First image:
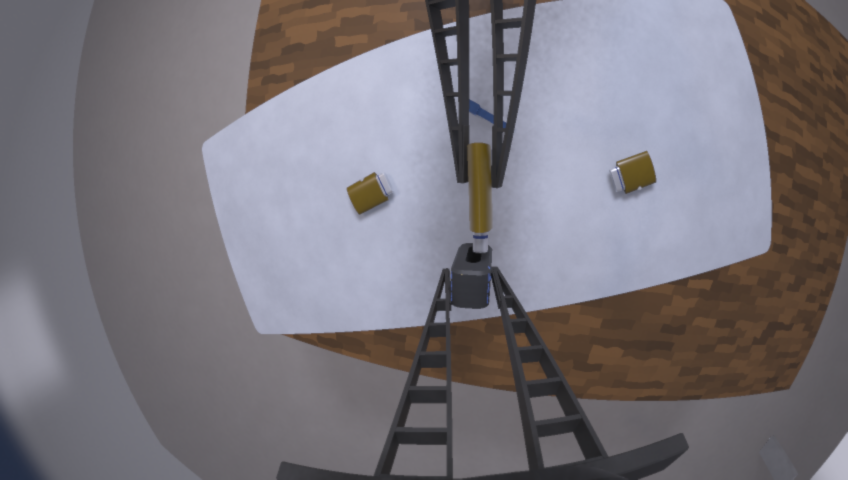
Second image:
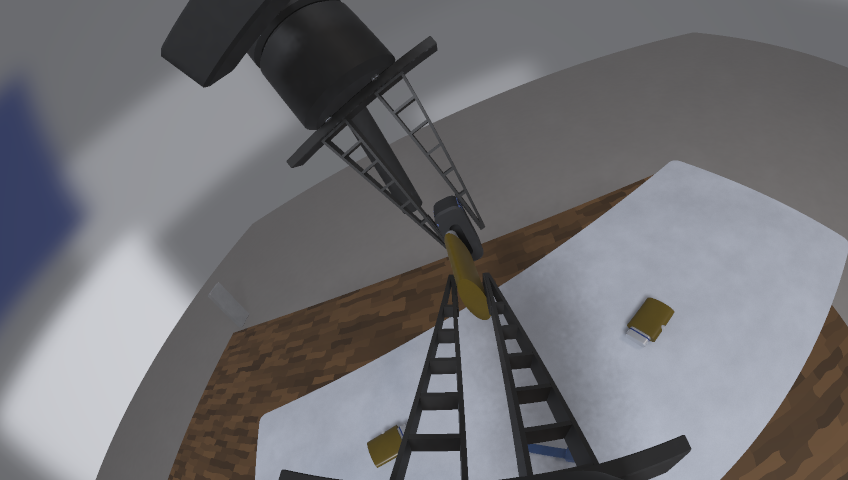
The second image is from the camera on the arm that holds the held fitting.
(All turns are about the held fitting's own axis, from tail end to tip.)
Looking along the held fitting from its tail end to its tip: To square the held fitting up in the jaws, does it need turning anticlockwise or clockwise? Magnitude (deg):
24.9 deg clockwise
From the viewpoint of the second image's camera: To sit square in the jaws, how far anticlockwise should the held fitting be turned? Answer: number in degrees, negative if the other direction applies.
-24.9
